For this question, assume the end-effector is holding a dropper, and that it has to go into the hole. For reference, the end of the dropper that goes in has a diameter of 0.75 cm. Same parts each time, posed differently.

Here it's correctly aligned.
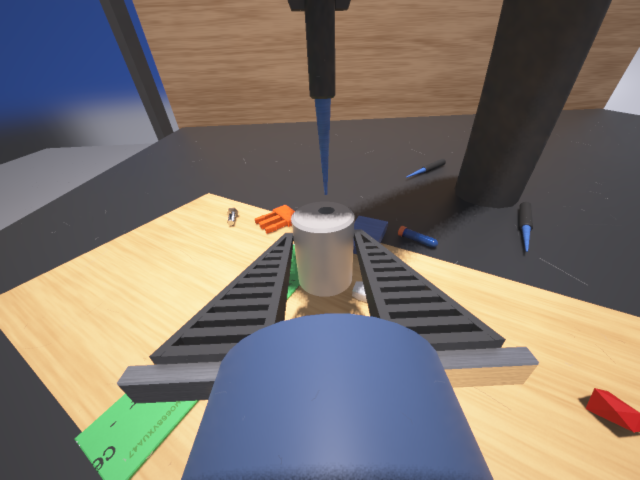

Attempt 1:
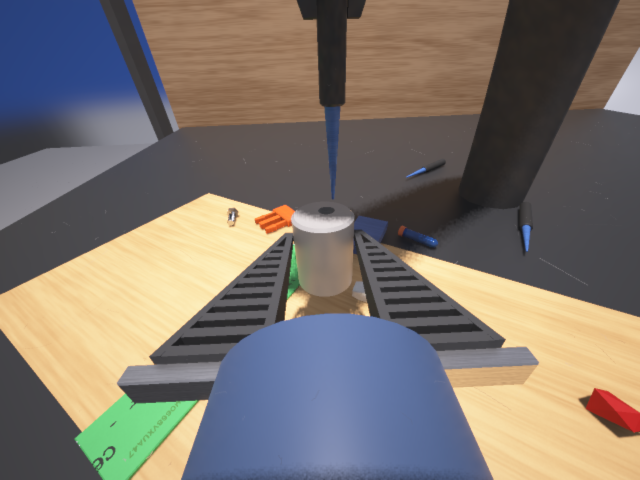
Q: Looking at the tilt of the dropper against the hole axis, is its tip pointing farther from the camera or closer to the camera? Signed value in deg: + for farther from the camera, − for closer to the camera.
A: +2

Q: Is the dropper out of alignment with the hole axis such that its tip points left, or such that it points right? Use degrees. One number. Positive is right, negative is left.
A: 0

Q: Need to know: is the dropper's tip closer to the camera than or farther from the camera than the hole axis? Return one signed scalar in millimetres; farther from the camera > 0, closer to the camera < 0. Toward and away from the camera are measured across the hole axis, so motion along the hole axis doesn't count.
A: 0
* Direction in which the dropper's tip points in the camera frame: [0.02, 0.81, 0.59]

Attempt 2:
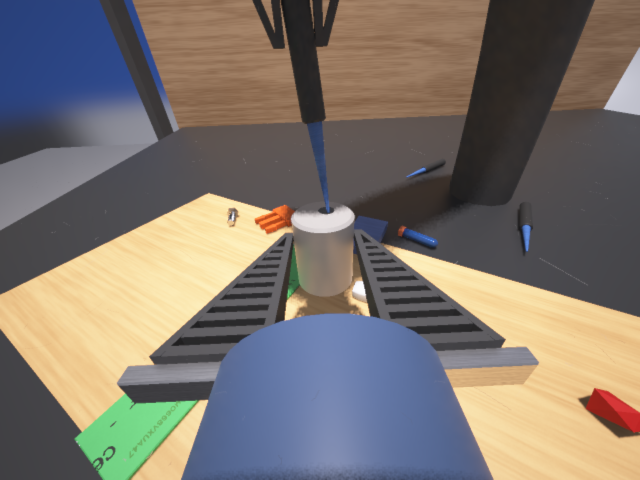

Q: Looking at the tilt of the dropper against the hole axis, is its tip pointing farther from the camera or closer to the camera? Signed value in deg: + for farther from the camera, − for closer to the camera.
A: -7

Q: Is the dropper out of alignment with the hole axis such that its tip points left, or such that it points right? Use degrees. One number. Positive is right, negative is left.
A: +7

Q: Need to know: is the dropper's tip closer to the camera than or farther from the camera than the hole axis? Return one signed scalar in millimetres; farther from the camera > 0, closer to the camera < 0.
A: -3
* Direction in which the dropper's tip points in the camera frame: [0.15, 0.88, 0.45]

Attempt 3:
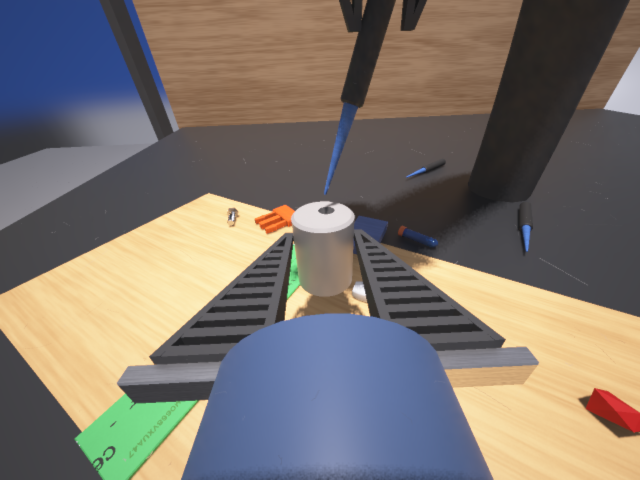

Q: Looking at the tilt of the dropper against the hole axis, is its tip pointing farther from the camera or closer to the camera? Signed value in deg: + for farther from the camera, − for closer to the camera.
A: -7

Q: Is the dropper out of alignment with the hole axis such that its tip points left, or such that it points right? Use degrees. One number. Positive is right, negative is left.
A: -18

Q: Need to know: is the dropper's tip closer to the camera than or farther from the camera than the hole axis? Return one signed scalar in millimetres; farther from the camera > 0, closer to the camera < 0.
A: +4
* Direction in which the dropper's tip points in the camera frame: [-0.28, 0.86, 0.43]

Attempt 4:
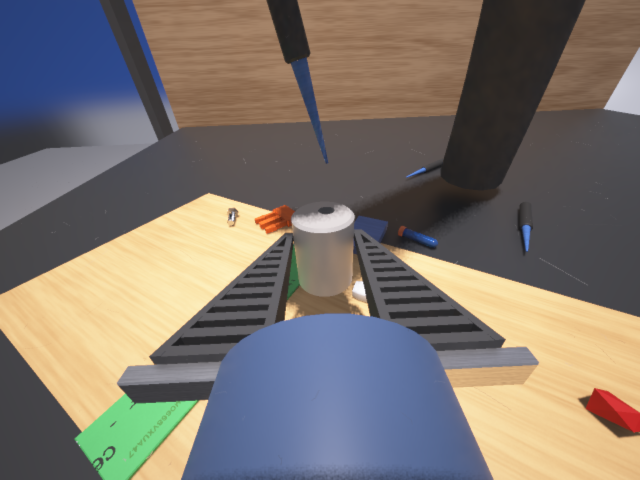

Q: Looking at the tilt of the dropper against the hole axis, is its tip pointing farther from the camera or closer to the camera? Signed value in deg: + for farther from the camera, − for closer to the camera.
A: +1

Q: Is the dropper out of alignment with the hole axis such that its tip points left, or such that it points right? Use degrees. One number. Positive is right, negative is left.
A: +14

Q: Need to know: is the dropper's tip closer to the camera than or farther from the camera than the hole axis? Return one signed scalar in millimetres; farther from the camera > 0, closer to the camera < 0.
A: +6
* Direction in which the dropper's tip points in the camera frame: [0.27, 0.78, 0.56]

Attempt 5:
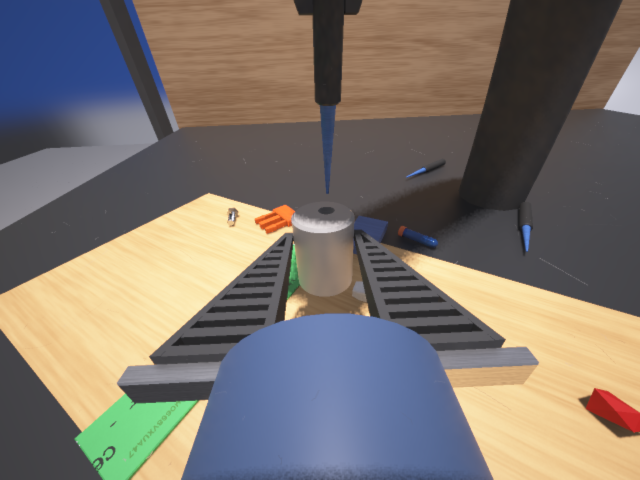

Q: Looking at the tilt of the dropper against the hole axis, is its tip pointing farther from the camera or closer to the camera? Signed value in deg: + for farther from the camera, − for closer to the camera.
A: +9

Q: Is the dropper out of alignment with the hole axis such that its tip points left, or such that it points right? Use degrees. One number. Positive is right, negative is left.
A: -2

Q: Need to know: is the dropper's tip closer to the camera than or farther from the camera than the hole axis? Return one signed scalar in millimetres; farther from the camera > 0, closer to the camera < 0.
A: +5
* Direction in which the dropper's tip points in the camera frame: [0.00, 0.74, 0.68]

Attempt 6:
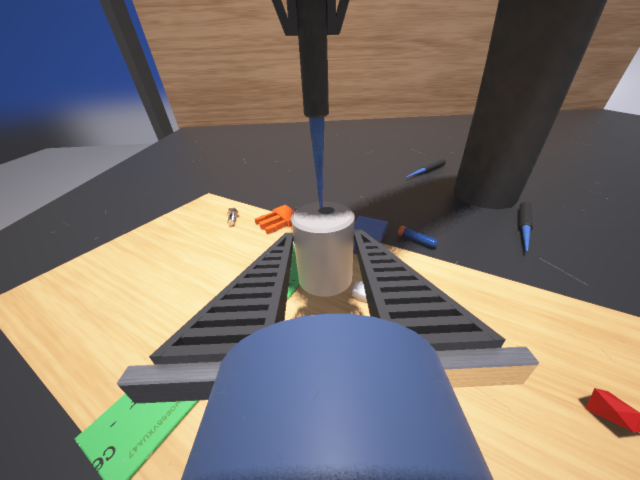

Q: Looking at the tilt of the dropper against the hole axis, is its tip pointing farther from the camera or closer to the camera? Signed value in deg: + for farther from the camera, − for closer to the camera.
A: -1

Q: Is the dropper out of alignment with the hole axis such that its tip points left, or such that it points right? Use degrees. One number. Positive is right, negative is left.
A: 0

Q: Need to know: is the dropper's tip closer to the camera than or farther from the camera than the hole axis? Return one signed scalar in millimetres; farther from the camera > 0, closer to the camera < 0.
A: -1
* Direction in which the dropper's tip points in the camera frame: [0.03, 0.84, 0.55]

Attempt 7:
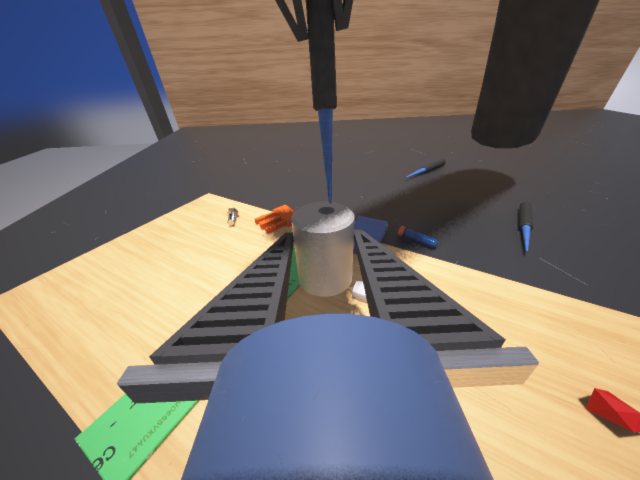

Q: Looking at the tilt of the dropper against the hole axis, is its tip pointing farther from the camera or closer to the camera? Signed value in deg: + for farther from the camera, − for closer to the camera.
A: -12

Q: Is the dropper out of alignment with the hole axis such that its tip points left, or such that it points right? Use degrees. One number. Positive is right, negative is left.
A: +2

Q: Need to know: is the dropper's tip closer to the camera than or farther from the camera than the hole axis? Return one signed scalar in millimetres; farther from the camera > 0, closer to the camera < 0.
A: -2
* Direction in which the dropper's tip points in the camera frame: [0.06, 0.92, 0.38]
